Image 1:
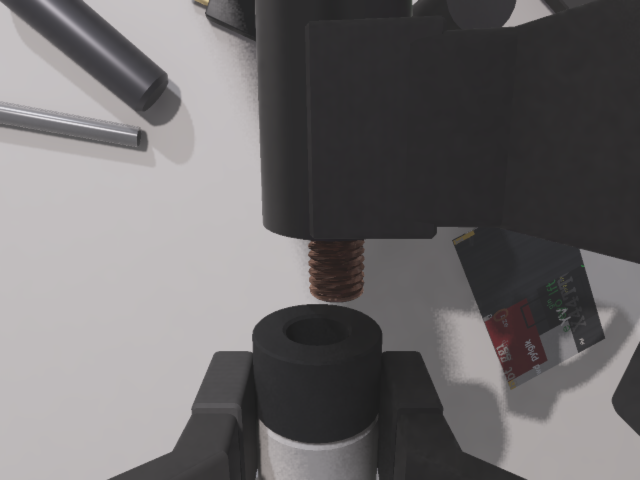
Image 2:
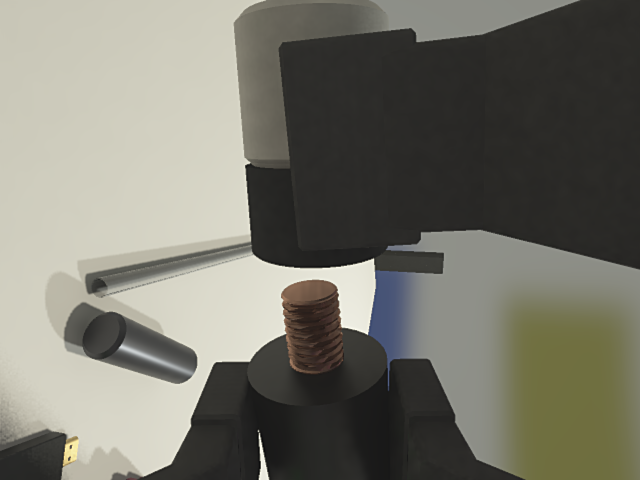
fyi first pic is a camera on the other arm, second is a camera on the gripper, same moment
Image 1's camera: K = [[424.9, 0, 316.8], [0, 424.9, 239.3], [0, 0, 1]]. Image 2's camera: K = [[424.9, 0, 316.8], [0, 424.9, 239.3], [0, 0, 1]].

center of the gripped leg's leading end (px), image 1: (336, 291)
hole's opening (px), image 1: (317, 328)
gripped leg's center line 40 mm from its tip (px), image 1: (333, 48)
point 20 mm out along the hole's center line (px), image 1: (317, 219)
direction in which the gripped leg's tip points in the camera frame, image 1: [0.03, 0.95, 0.31]
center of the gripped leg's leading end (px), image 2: (309, 289)
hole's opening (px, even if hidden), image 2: (319, 247)
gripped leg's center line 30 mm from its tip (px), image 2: (325, 436)
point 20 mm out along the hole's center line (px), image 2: (323, 351)
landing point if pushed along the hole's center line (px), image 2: (307, 253)
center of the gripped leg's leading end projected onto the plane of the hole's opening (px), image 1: (336, 324)
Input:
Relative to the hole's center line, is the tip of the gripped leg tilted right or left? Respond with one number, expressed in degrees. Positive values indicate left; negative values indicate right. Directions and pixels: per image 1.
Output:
-1
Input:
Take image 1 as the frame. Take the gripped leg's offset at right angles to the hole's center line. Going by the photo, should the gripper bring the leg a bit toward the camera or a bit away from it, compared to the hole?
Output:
A bit toward the camera, 1.8 mm.
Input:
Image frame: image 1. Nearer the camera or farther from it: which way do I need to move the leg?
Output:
Nearer the camera.
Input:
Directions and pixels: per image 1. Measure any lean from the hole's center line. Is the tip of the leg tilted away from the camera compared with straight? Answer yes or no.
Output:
yes
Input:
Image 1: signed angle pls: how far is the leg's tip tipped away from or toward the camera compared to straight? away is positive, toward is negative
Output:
+3°
